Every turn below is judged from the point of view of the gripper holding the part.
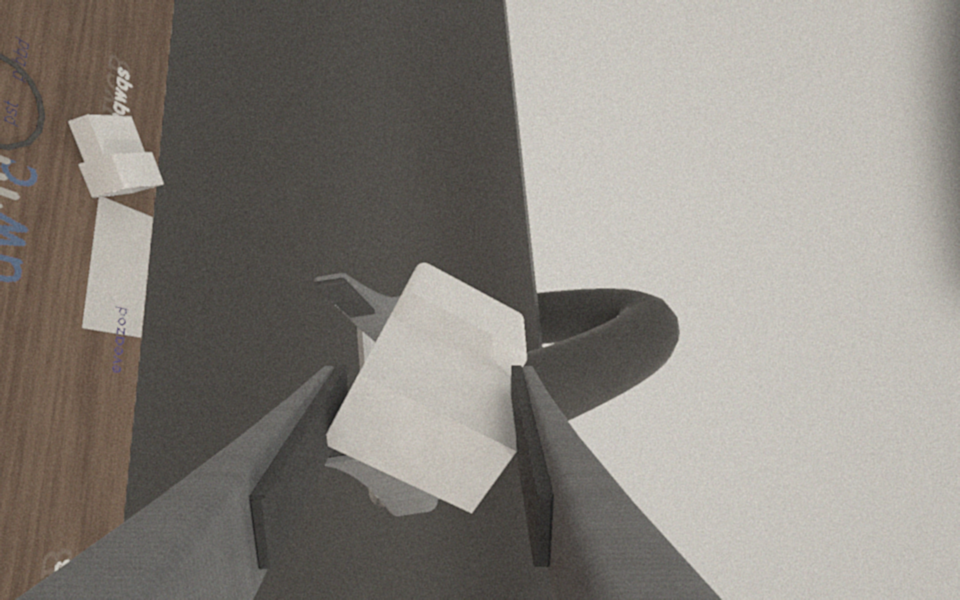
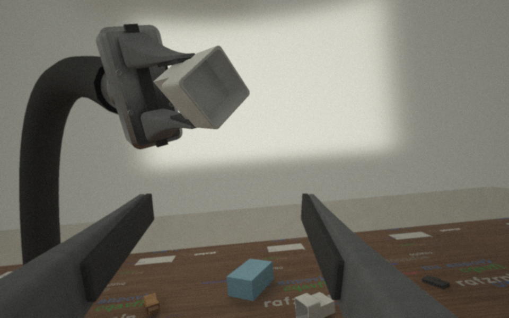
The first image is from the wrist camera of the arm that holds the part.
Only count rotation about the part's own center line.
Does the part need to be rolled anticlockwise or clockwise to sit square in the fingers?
anticlockwise
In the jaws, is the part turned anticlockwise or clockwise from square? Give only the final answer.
clockwise
